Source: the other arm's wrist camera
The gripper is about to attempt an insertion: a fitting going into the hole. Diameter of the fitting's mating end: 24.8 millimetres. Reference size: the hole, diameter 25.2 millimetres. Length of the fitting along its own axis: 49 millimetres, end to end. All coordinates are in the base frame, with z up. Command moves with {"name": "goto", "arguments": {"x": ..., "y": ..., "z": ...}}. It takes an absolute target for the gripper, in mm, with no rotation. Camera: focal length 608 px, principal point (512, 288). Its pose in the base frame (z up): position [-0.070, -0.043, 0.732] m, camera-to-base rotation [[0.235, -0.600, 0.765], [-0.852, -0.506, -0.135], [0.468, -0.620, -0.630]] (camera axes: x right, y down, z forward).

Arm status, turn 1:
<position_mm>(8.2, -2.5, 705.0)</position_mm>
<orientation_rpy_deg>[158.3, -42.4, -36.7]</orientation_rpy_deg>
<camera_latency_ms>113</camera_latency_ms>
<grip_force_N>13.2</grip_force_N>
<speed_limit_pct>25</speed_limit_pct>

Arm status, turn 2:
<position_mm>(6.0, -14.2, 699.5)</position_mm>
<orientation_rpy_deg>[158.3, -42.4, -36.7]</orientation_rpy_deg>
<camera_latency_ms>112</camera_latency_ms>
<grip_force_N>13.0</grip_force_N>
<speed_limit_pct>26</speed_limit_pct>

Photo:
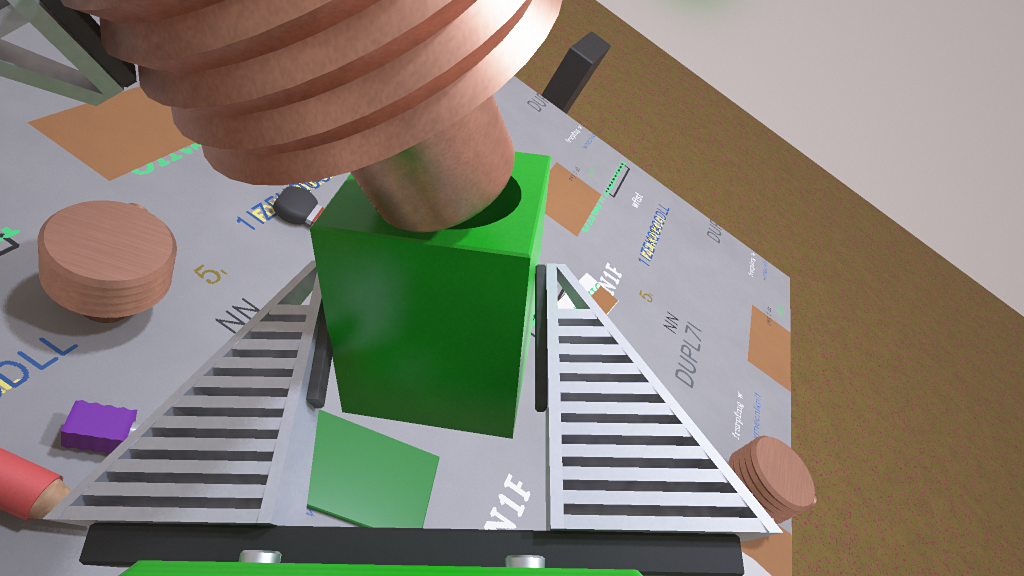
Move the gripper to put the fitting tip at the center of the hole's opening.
{"name": "goto", "arguments": {"x": 11.2, "y": -15.6, "z": 694.5}}
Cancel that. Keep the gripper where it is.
{"name": "goto", "arguments": {"x": 6.0, "y": -14.2, "z": 699.5}}
